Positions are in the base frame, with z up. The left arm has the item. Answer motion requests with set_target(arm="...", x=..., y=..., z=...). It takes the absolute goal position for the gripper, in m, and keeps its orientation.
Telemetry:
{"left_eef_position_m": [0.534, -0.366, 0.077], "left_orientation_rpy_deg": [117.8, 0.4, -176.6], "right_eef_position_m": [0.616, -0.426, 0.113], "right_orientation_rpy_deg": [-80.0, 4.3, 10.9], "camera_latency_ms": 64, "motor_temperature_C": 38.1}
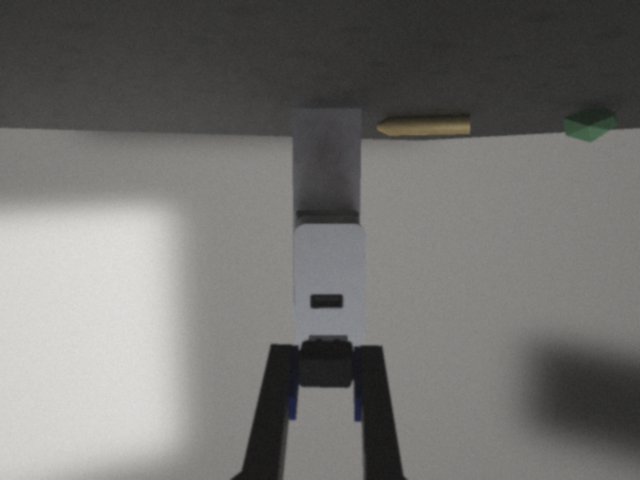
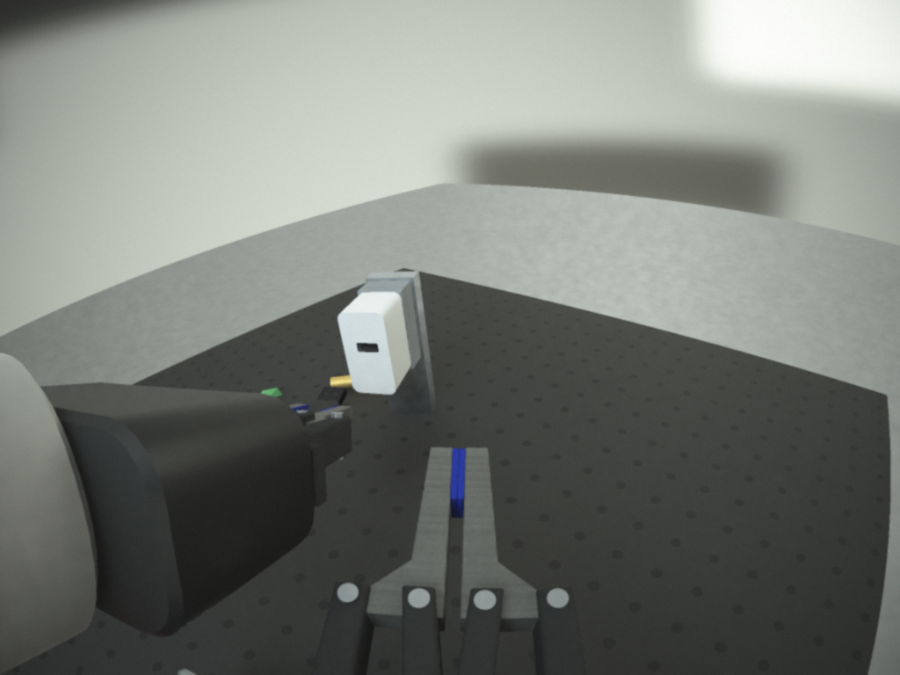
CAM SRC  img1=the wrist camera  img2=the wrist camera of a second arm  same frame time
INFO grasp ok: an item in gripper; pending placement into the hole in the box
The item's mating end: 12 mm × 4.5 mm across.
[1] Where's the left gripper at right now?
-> [0.534, -0.366, 0.077]
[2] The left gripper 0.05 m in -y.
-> set_target(arm="left", x=0.534, y=-0.416, z=0.077)
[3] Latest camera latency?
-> 64 ms
